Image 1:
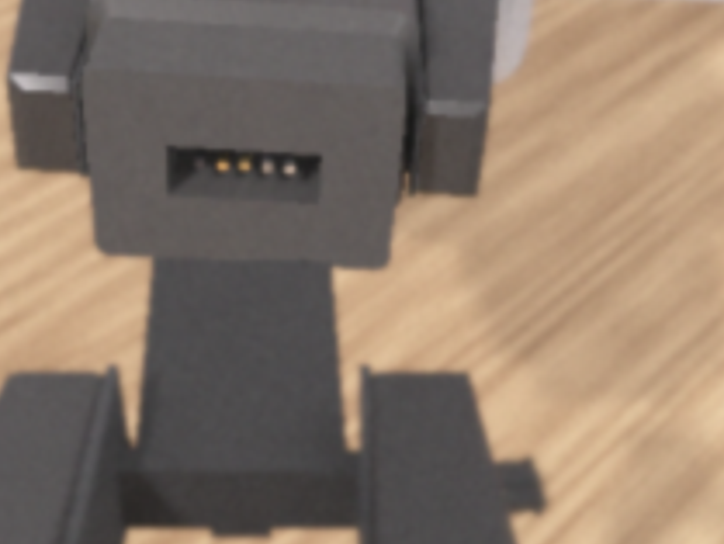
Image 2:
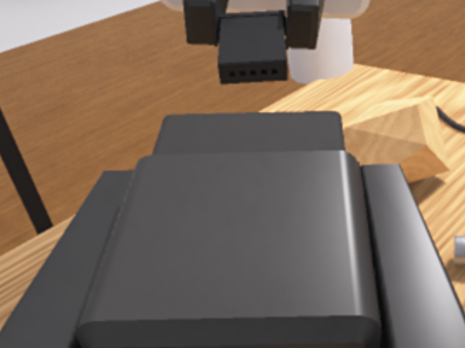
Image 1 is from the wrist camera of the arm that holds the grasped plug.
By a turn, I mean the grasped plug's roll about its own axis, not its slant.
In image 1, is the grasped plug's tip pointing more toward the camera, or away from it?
Away

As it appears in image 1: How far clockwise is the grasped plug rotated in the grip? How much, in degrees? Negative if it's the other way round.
4

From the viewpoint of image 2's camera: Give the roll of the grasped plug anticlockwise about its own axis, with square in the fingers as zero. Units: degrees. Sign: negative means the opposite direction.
4
